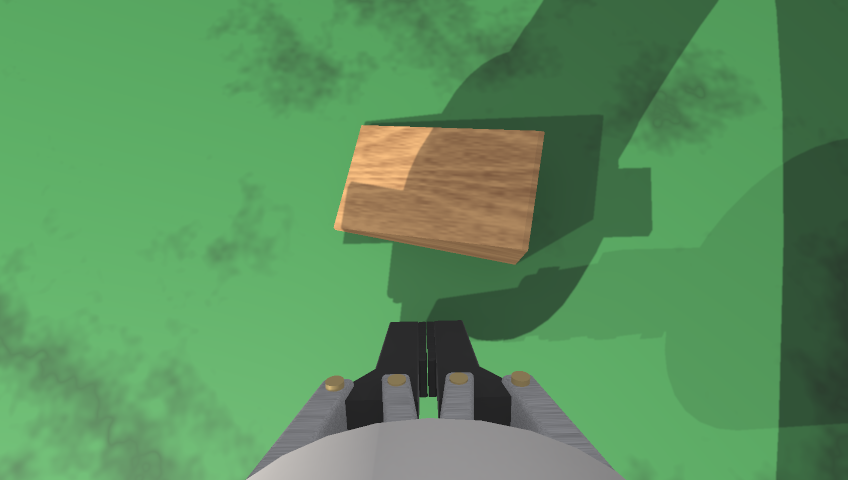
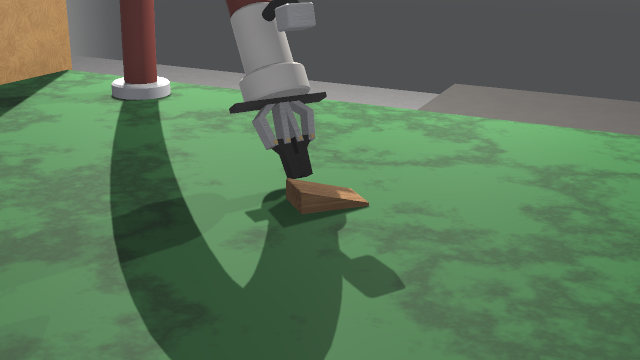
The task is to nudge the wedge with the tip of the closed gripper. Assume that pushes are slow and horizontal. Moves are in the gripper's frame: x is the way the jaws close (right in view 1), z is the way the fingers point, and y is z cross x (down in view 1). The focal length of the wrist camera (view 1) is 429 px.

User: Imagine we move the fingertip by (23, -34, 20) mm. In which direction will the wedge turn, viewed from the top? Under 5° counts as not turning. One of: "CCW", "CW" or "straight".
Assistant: CCW
